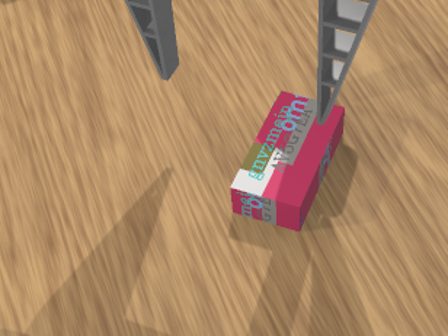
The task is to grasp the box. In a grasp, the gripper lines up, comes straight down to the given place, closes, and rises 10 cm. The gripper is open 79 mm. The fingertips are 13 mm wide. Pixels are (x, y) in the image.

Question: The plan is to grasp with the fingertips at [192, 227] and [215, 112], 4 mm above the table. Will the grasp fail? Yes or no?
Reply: Yes
